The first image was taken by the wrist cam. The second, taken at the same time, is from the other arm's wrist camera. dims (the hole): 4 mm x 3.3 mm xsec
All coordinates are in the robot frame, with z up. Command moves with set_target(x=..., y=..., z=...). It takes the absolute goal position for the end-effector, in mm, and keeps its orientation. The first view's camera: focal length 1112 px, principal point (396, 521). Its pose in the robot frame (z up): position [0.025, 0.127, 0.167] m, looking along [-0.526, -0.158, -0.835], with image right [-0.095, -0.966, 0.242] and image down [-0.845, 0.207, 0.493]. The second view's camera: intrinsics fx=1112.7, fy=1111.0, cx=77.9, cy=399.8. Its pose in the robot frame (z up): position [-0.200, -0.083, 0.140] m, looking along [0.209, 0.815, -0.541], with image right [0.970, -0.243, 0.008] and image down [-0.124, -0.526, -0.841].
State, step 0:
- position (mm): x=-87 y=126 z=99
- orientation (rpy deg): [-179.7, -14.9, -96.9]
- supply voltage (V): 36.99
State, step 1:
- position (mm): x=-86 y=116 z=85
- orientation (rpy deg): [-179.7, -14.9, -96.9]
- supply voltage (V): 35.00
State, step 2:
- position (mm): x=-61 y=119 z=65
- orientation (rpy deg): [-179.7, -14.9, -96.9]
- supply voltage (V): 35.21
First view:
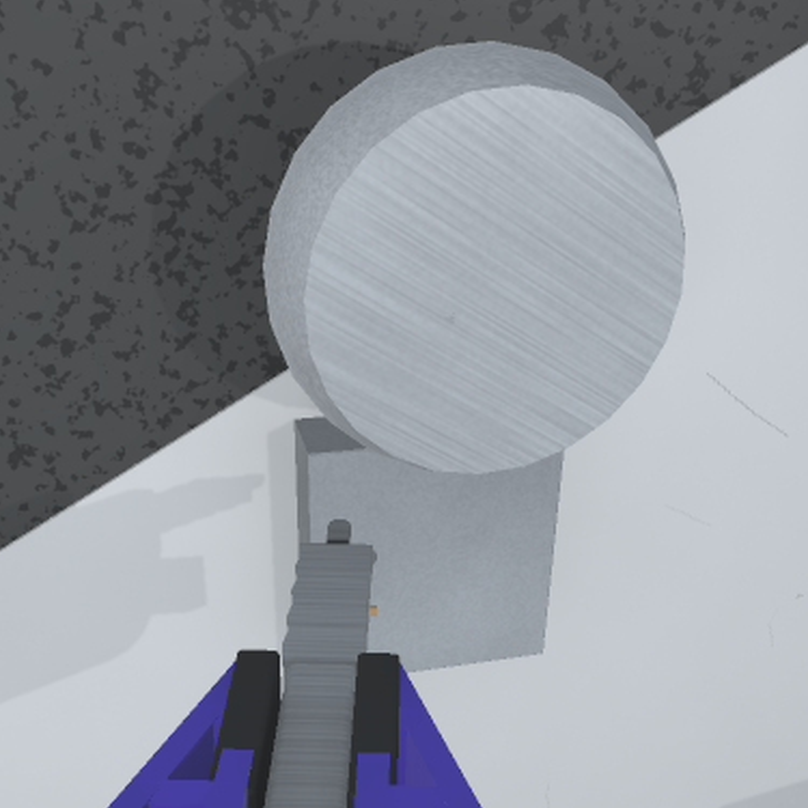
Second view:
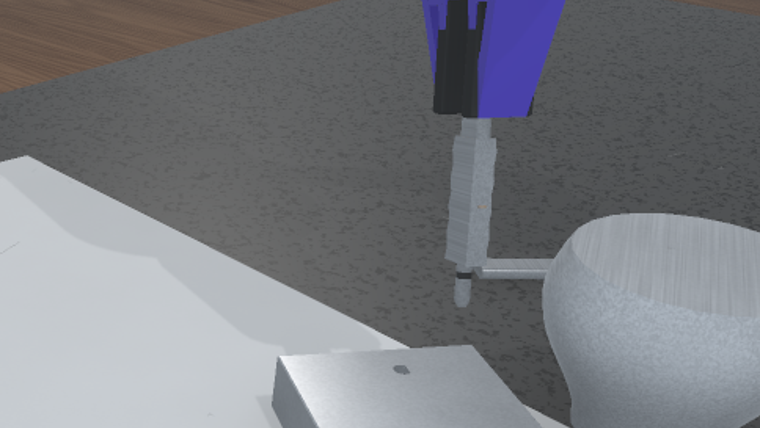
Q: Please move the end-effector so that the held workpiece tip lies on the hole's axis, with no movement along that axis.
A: set_target(x=-76, y=114, z=65)

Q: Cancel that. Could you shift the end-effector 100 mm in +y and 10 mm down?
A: set_target(x=-61, y=219, z=55)
